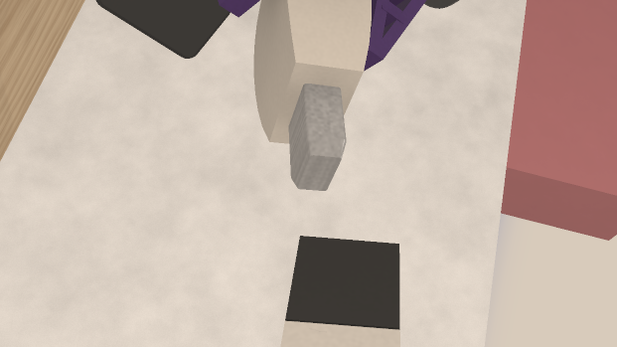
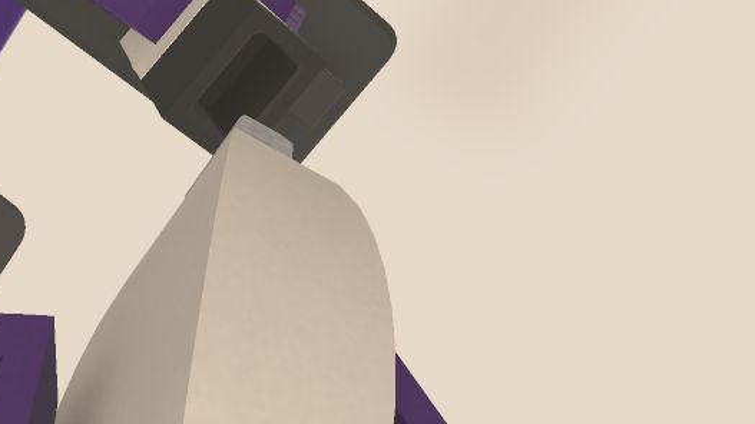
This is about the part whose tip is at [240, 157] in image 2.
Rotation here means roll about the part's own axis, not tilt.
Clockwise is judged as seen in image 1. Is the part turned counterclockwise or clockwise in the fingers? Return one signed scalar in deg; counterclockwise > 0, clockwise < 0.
26
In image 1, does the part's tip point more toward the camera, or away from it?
toward
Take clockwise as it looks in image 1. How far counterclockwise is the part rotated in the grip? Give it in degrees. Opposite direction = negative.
26
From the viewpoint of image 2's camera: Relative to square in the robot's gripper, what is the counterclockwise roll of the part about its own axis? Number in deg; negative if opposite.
-26
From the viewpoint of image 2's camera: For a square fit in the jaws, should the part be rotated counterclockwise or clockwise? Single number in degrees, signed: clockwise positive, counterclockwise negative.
-26
